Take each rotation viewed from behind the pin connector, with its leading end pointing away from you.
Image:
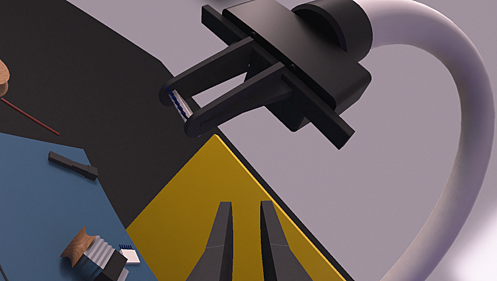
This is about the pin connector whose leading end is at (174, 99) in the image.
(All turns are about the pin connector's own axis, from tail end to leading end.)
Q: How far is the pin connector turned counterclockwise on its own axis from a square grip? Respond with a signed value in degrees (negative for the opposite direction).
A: +6.9
